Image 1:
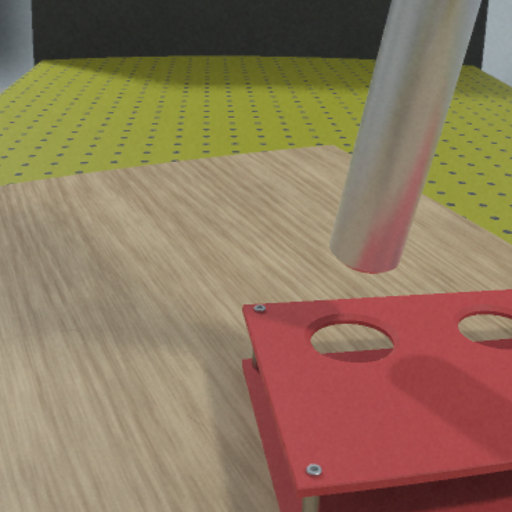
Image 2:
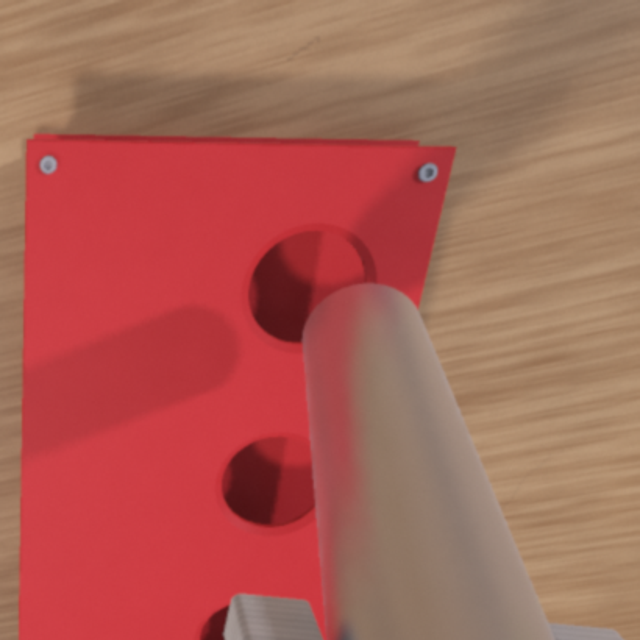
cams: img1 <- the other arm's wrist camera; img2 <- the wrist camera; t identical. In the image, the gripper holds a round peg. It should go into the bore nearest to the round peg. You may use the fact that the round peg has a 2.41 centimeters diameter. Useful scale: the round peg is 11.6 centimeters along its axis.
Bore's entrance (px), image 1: (352, 336)
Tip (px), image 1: (363, 256)
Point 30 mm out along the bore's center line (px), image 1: (360, 256)
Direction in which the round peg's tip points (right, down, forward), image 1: [-0.19, 0.79, 0.58]
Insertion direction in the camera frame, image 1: [-0.04, 0.88, 0.47]
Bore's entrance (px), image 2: (308, 290)
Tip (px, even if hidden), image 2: (360, 333)
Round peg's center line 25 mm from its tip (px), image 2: (371, 383)
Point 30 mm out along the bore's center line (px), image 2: (341, 323)
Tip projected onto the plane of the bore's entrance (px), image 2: (327, 302)
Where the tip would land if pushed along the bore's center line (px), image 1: (356, 328)

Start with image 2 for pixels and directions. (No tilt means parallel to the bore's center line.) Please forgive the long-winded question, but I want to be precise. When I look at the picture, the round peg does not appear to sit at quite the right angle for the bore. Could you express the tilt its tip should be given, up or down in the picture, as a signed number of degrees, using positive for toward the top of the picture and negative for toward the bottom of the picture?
-7°

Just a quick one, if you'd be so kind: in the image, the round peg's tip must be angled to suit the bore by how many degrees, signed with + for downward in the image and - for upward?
+7°

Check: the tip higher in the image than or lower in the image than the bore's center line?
Lower

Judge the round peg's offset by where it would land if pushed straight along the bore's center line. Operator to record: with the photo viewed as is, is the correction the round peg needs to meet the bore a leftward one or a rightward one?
Leftward

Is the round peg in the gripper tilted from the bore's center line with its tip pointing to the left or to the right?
Right

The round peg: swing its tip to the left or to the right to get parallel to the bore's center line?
Left
